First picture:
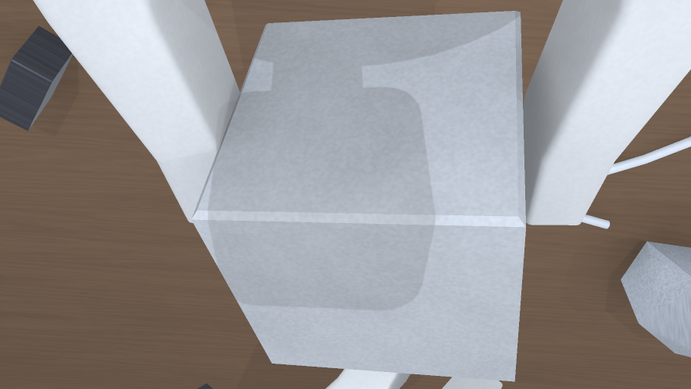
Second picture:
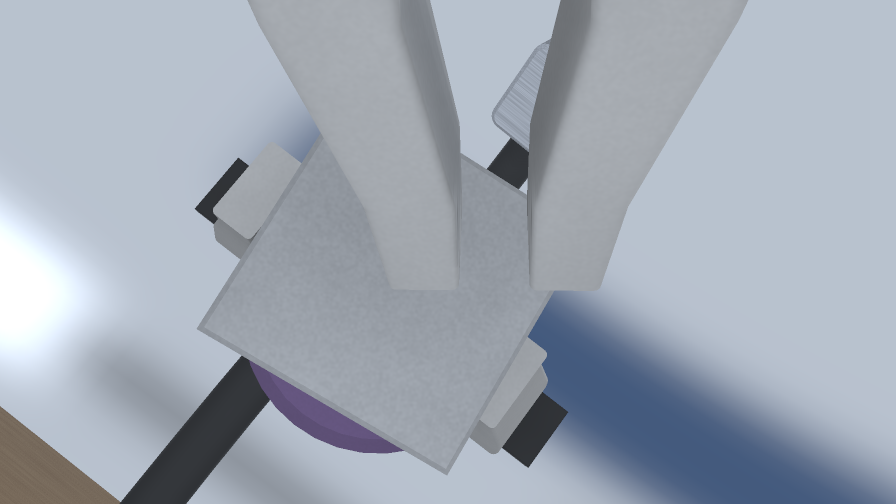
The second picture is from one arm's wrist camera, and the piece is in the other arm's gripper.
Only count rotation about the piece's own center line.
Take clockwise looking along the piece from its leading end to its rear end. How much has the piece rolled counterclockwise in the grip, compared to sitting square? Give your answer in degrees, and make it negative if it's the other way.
7
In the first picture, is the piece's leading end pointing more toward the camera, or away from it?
Away
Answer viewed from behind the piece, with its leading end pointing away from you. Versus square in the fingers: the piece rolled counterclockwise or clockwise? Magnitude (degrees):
Clockwise, 7°
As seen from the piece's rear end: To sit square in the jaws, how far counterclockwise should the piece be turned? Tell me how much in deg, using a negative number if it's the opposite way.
7
